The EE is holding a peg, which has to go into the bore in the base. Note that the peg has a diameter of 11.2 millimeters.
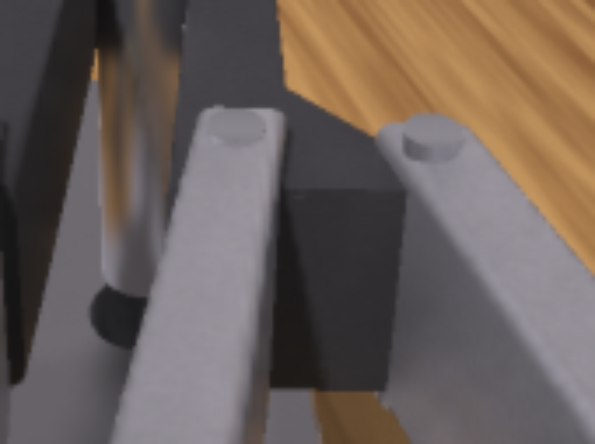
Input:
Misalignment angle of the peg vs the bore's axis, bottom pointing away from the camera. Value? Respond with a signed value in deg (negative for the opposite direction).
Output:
0
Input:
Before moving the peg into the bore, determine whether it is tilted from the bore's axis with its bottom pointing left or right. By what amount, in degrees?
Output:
0°
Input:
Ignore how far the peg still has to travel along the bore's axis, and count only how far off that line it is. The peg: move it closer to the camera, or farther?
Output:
Farther
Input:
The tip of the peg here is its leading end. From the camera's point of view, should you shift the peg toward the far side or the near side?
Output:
The far side
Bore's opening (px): (146, 309)
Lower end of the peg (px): (147, 266)
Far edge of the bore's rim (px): (146, 271)
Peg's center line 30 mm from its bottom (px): (146, 62)
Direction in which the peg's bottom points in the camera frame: [-0.06, 0.89, 0.45]
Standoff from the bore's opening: 8.2 mm
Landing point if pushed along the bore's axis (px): (147, 316)
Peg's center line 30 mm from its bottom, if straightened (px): (147, 63)
